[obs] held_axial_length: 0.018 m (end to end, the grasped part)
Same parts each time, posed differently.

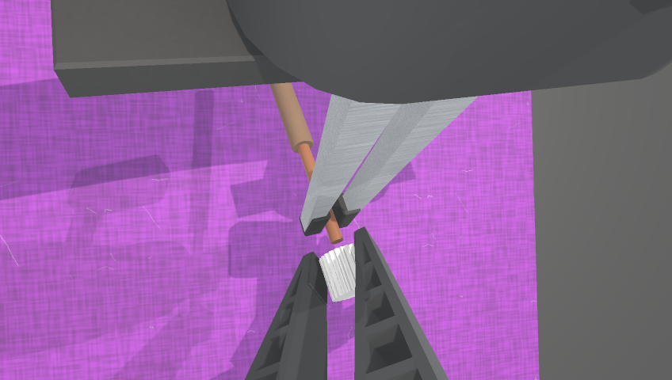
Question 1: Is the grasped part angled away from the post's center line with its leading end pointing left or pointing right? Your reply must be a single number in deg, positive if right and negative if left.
0

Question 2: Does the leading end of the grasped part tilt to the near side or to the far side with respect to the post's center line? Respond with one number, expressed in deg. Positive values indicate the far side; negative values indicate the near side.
0

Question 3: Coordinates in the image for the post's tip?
[337, 241]

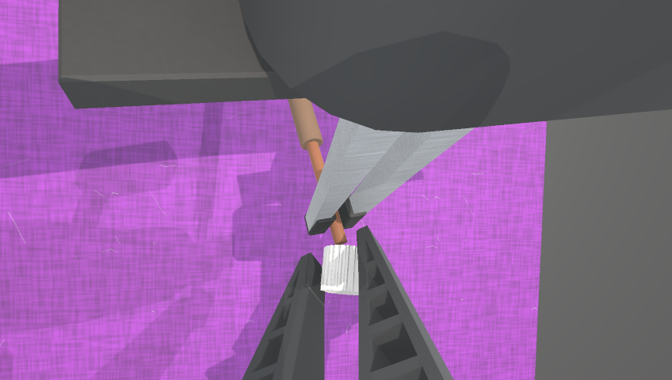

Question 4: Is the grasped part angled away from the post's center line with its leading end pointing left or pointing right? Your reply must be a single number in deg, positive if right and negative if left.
21

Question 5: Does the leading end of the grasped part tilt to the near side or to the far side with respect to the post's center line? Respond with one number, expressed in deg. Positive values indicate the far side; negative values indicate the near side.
-1

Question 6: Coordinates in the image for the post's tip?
[341, 243]

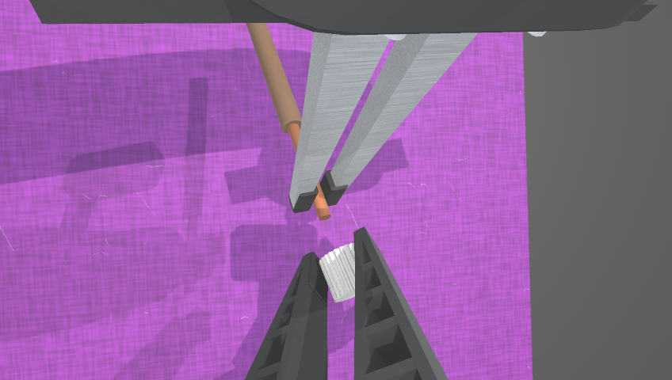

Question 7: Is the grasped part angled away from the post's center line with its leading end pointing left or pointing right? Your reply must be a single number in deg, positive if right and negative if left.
-4

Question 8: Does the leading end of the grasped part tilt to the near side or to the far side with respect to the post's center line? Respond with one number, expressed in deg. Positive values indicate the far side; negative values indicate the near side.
0

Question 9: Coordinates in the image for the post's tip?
[325, 217]

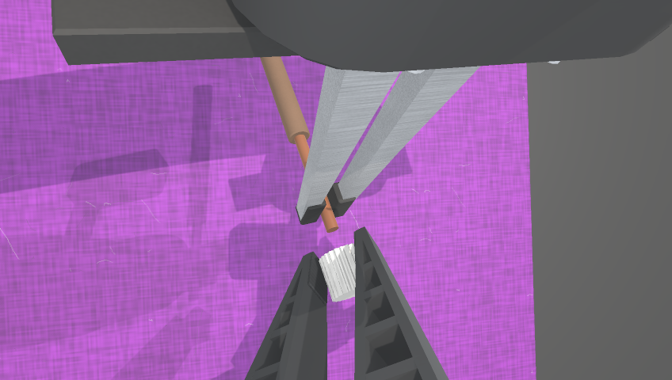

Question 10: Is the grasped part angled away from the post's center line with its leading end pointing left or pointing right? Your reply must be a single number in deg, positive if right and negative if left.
0

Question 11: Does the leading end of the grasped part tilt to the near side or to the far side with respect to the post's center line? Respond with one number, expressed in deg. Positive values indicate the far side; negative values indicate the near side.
0

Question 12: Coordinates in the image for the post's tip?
[332, 229]

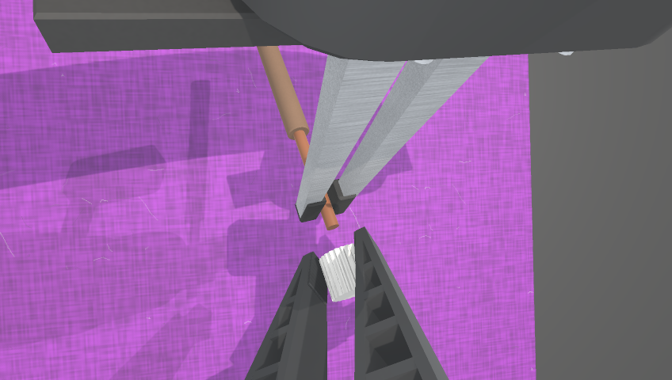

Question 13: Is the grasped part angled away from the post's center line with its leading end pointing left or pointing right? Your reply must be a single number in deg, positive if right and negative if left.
0

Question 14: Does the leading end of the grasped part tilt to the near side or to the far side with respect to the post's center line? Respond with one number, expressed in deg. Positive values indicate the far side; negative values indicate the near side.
1

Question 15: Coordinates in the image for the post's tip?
[332, 227]

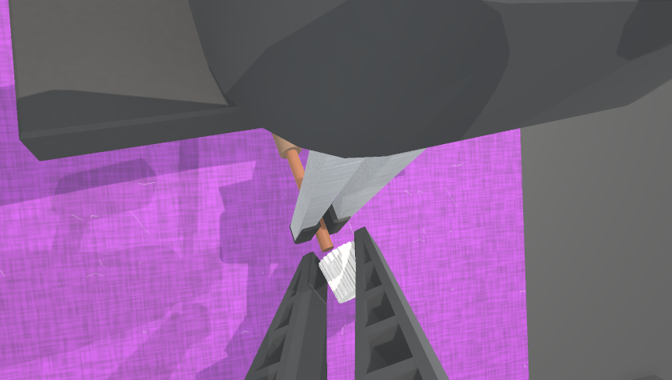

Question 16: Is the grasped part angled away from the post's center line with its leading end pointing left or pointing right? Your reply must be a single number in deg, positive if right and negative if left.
-9

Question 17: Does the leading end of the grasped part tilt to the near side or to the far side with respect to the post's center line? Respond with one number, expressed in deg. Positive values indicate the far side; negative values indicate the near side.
3

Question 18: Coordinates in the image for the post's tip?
[327, 249]

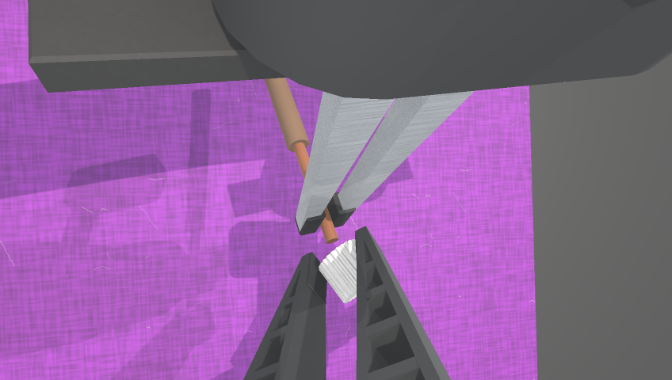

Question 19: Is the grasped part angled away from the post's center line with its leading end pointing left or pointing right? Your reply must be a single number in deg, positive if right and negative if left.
-18

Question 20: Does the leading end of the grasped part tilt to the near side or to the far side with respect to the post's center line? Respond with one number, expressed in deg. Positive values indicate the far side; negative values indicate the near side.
0

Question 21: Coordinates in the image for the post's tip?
[332, 240]

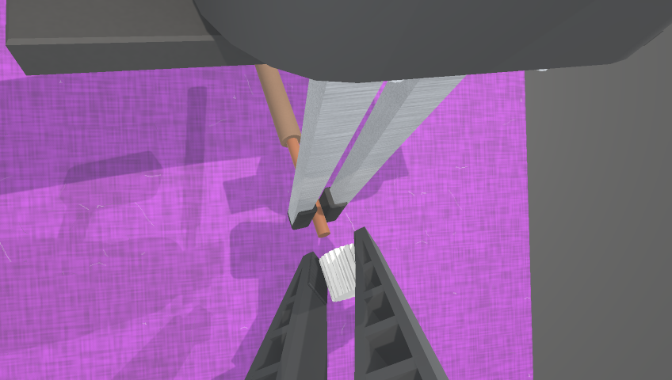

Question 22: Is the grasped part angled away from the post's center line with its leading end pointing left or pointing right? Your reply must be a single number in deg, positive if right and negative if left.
0

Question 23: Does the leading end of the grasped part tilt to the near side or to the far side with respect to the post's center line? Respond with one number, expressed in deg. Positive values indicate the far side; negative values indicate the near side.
0

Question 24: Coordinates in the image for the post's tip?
[324, 235]
